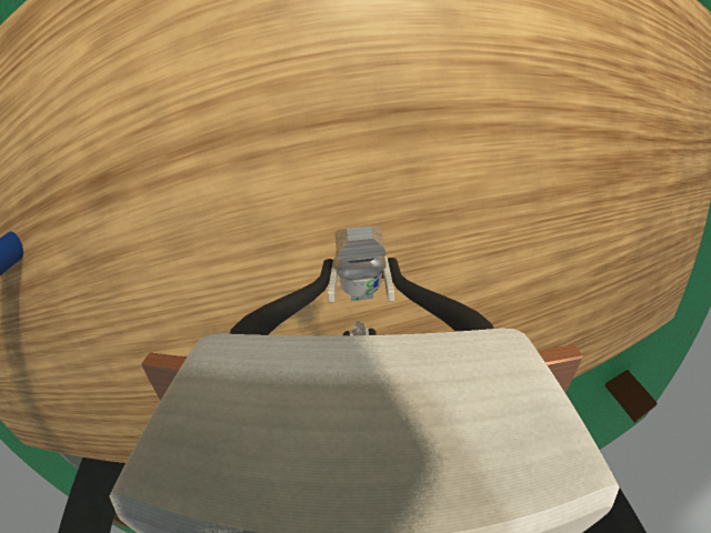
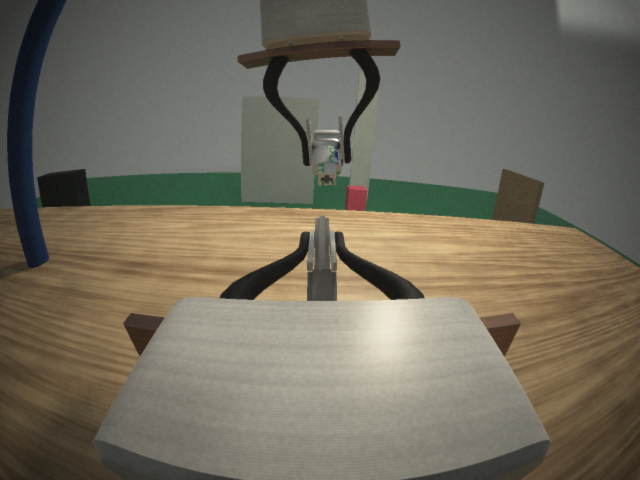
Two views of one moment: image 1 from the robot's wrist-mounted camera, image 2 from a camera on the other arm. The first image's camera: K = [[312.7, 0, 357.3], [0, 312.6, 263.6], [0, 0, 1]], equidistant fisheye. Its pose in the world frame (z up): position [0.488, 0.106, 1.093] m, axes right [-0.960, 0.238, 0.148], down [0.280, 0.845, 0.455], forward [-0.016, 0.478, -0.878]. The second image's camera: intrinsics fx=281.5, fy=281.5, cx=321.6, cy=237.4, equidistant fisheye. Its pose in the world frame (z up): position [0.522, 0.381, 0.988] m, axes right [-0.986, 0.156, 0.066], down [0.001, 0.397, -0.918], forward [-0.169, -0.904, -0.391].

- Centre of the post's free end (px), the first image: (358, 325)
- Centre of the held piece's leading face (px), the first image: (360, 289)
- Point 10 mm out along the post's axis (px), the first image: (358, 320)
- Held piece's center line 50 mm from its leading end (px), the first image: (359, 239)
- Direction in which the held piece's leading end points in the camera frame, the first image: [0.02, 0.48, 0.88]
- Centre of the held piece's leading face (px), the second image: (326, 179)
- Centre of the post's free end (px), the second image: (322, 218)
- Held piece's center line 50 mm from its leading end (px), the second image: (326, 135)
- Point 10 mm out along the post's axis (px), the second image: (322, 204)
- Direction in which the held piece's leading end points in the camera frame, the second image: [-0.01, 0.84, -0.55]
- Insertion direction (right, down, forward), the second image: [0.00, 0.84, -0.55]
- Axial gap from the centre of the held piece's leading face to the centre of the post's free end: 38.5 mm
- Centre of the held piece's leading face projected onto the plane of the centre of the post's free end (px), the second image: (327, 226)
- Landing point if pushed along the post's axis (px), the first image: (361, 313)
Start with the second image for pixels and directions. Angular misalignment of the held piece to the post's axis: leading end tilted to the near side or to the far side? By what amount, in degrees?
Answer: 0.0°
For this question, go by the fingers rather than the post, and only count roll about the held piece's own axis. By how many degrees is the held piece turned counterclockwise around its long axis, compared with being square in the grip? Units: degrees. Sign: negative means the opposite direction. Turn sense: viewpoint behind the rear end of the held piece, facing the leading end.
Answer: 5.9
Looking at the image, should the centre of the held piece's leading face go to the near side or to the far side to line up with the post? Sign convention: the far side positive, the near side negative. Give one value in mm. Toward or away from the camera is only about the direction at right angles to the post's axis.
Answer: -7.6
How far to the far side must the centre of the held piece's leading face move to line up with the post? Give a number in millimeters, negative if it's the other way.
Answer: -7.6
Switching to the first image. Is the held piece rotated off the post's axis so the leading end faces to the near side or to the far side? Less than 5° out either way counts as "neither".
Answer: neither
